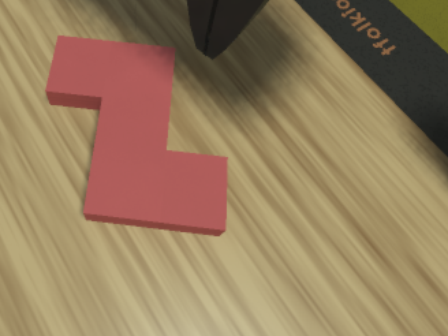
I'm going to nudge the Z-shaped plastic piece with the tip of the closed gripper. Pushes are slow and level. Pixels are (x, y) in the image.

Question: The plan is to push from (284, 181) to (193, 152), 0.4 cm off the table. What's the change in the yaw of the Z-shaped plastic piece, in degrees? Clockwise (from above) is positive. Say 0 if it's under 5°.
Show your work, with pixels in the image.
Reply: In the image, it goes mostly left.
The center of mass is at (133, 129).
The push's line passes through the center of mass.
Pushing left, through the center of mass, slides it with almost no turn.
Answer: 0
